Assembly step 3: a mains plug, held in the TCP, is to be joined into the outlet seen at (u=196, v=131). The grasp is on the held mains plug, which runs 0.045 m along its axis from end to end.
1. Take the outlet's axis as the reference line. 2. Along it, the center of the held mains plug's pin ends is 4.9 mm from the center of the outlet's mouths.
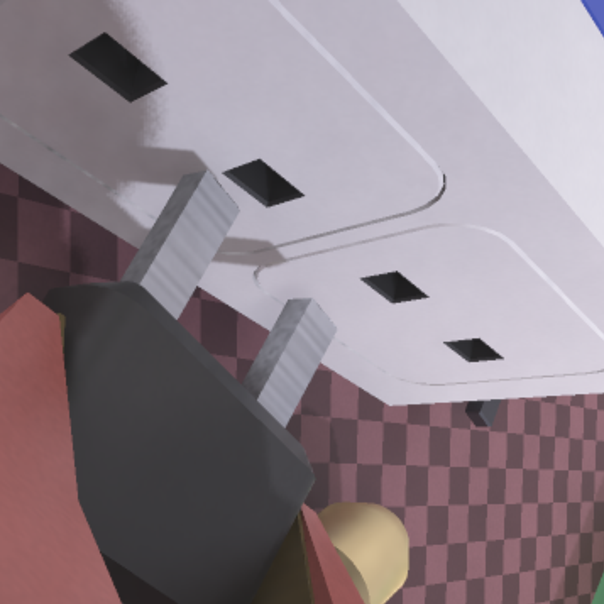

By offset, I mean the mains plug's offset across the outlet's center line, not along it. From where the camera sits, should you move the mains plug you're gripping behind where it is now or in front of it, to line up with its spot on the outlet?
In front
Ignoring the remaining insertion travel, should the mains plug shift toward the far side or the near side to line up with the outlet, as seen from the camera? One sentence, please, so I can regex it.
It should shift toward the near side.
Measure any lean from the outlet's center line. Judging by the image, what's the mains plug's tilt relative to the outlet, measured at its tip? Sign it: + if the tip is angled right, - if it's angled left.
16°
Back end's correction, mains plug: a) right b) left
a
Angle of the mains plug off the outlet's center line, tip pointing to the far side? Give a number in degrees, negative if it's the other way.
3
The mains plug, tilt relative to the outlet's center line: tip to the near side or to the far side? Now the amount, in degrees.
Far side, 3 deg
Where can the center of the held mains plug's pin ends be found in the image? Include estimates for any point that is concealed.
(267, 254)
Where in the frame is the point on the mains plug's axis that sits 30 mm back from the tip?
(147, 467)
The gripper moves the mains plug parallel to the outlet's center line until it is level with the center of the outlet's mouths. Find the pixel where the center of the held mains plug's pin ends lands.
(275, 217)
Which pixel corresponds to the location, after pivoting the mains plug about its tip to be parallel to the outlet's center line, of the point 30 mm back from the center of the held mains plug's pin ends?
(214, 494)
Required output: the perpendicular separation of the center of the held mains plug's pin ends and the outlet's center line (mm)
17.5 mm
